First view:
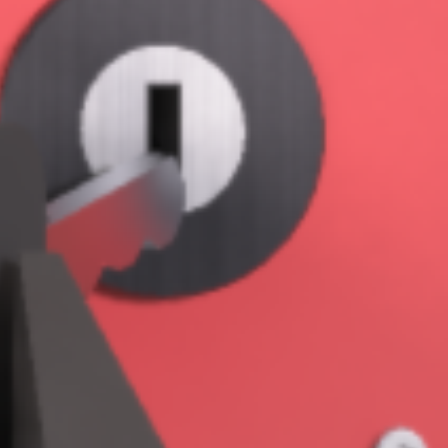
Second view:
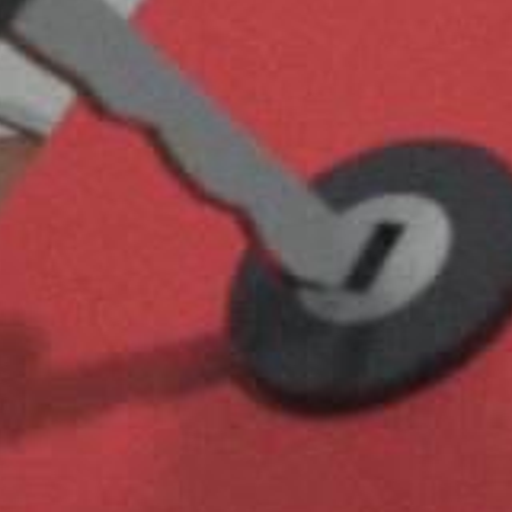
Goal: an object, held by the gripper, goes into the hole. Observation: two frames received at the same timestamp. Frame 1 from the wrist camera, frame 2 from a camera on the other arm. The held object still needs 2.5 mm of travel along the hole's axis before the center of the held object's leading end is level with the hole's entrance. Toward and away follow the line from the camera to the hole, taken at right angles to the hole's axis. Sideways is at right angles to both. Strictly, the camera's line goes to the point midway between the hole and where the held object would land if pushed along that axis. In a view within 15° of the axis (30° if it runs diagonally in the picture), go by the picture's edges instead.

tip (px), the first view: (170, 193)
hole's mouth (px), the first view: (162, 129)
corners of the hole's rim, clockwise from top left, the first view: (144, 81), (180, 82), (180, 177), (144, 176)
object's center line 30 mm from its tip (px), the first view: (22, 284)
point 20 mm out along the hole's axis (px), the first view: (202, 191)
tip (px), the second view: (336, 279)
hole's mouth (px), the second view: (372, 257)
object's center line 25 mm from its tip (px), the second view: (81, 47)
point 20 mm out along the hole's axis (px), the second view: (257, 68)
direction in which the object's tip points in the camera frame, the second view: [0.69, 0.58, 0.44]
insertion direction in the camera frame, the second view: [0.37, 0.53, 0.76]
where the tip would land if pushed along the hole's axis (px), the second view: (350, 300)
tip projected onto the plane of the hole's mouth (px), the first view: (166, 185)

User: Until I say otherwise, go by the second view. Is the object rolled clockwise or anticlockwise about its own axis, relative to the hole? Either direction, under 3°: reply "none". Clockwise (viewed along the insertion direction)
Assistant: none

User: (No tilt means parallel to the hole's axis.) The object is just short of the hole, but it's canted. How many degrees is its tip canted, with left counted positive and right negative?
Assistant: -15°

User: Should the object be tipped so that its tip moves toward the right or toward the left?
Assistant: Its tip should move toward the left.

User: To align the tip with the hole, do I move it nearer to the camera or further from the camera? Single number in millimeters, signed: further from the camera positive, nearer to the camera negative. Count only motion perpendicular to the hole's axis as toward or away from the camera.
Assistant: 2.8

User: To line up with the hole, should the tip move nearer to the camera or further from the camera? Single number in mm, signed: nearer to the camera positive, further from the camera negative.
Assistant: -2.8

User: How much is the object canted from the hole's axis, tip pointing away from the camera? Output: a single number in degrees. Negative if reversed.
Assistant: -22

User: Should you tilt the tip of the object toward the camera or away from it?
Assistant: away
